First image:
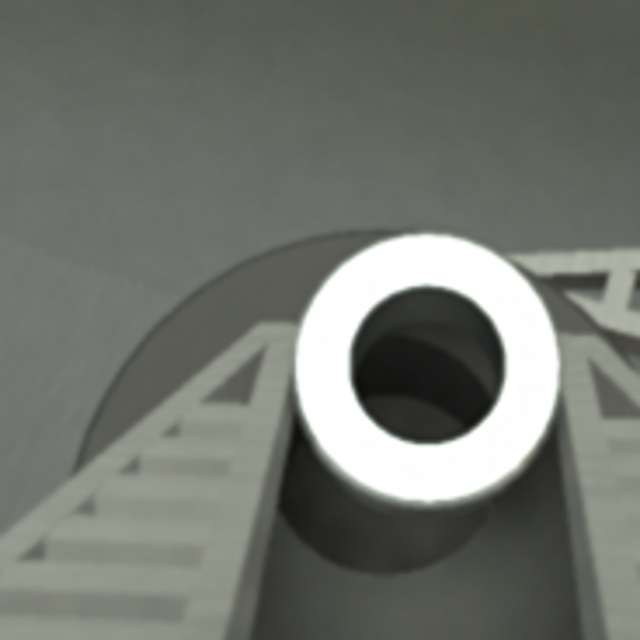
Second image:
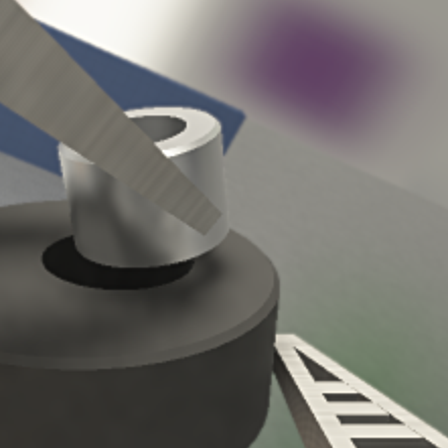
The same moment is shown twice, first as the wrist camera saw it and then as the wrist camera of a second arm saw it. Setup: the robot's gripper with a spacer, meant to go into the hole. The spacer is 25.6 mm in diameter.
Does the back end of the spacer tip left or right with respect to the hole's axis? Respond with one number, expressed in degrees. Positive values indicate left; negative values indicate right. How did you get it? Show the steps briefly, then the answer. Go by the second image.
Leading end at x=151, y=230
10 mm back along its center line: x=143, y=174
If it were straight, that would be at x=153, y=172
The difference has a component of 9.5 px left
At about 6.24 px/mm, that's 9.5 / 6.24 = 1.5 mm
Its back end leans asin(1.5 / 10) = 9° that way, so its leading end points right
Answer: +9

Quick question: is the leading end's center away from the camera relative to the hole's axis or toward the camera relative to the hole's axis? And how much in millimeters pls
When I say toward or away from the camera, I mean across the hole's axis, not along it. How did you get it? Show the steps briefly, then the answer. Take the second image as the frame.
The second image: leading end at x=151, y=230, hole at x=117, y=257
The first image: leading end at x=424, y=393, hole at x=385, y=449
Let g be the gap along the axis, d the offset away from the second image's camera, and s the offset to the right in the second image
s ≈ 5.6 mm
In the second image it looks 4.5 mm out along the axis: 0.92 g + 0.39 d - 0.01 s = 4.5
In the first image it looks 4.4 mm across the axis (right is positive): -0.89 d + 0.45 s = 4.4
Solving: g = 5.8 mm, d = -2.1 mm
Answer: 2.1 mm toward

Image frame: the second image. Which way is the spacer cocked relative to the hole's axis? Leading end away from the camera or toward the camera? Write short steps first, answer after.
Leading end at x=151, y=230
10 mm back along its center line: x=143, y=174
If it were straight, that would be at x=153, y=172
The difference has a component of 1.2 px toward the camera
At about 1.77 px/mm, that's 1.2 / 1.77 = 0.7 mm
Its back end leans asin(0.7 / 10) = 4° that way, so its leading end points away from the camera
Answer: away
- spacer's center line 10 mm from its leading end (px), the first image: x=426, y=376
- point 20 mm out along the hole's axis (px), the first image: x=382, y=388
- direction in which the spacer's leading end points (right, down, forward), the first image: [-0.01, 0.37, 0.93]
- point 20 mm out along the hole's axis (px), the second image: x=119, y=143
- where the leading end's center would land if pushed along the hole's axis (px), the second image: x=150, y=263
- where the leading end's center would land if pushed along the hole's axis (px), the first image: x=424, y=410
